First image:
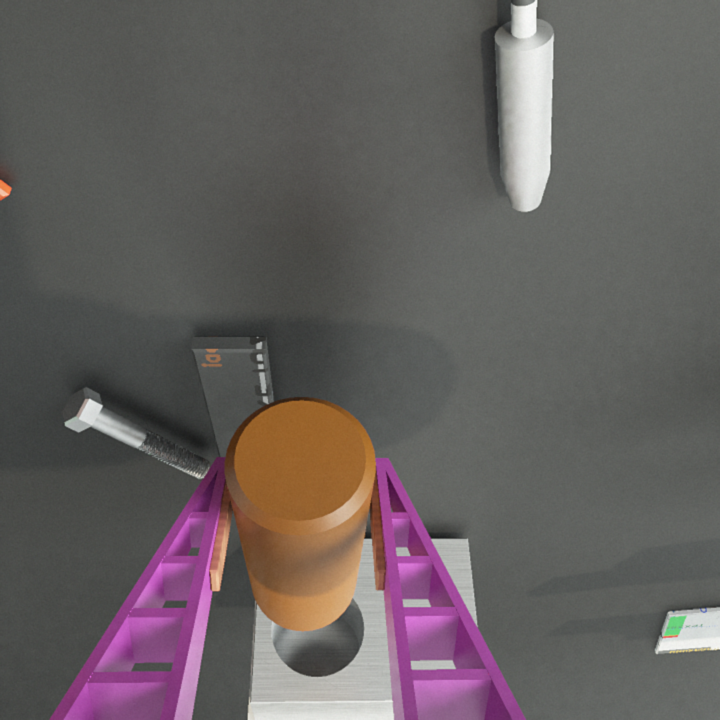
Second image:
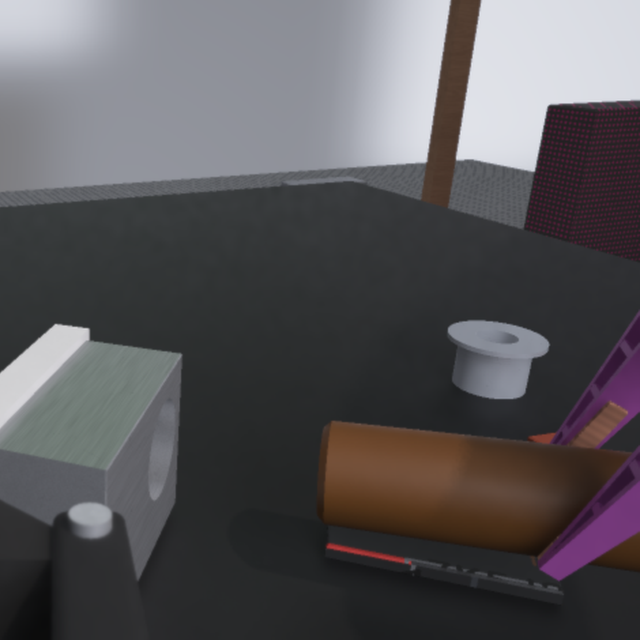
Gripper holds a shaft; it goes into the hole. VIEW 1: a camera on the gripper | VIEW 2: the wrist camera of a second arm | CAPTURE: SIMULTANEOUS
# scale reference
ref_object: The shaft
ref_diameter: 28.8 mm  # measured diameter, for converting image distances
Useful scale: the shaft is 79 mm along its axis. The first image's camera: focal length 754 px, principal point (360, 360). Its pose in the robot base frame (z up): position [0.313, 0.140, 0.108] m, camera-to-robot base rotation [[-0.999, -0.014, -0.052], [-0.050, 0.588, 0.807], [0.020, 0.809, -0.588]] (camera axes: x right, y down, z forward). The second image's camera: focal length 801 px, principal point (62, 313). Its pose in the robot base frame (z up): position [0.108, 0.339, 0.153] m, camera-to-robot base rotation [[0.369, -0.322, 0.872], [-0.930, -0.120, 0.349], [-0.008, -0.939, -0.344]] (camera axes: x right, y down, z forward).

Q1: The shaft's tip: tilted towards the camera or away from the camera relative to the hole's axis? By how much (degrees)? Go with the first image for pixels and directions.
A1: Away, 4 degrees
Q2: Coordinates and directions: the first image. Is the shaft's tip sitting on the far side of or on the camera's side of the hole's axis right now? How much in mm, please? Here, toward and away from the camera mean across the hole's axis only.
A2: 0 mm
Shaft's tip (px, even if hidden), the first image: (304, 579)
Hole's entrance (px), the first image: (317, 628)
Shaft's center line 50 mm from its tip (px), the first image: (302, 513)
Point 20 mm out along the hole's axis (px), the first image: (318, 608)
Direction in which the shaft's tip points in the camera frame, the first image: [-0.05, 0.54, 0.84]
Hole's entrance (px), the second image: (162, 449)
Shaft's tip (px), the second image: (321, 471)
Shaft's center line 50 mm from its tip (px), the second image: (524, 497)
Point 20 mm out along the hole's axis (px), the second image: (230, 461)
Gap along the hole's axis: 45 mm
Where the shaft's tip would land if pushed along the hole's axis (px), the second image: (166, 443)
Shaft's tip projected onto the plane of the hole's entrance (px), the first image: (305, 627)
